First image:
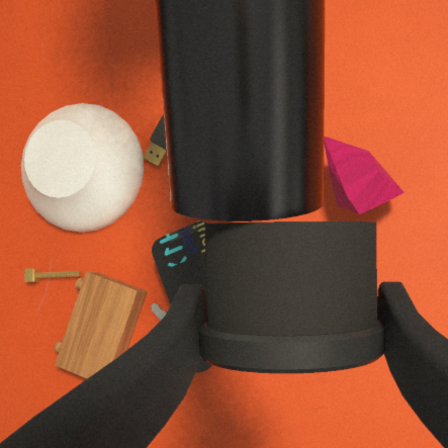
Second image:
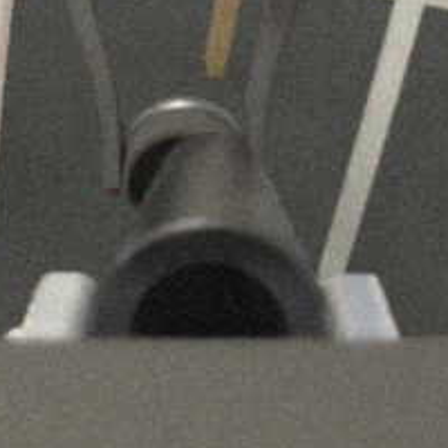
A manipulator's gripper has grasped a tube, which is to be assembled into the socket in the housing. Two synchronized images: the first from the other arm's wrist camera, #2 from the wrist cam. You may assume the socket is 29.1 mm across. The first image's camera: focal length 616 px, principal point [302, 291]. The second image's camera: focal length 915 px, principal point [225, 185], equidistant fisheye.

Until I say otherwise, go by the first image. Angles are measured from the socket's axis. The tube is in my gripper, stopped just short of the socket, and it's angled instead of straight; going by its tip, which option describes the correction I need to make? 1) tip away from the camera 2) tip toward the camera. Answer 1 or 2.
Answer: 2

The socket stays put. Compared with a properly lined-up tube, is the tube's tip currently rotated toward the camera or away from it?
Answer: The tip is rotated 15° away from the camera.

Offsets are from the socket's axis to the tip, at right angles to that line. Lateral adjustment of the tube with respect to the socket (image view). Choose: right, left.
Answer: Right

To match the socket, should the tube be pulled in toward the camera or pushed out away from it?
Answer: Pushed out

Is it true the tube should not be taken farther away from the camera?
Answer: No

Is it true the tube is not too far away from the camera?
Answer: Yes
